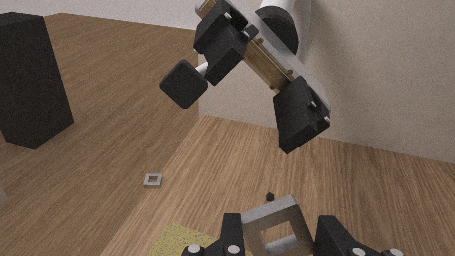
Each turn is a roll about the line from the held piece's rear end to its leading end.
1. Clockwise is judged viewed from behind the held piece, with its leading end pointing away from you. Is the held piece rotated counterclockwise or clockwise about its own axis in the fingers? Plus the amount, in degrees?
Counterclockwise, 26°
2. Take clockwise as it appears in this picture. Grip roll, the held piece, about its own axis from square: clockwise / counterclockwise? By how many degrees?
Counterclockwise, 26°
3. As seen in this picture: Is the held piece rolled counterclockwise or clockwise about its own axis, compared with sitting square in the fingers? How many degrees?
Counterclockwise, 26°
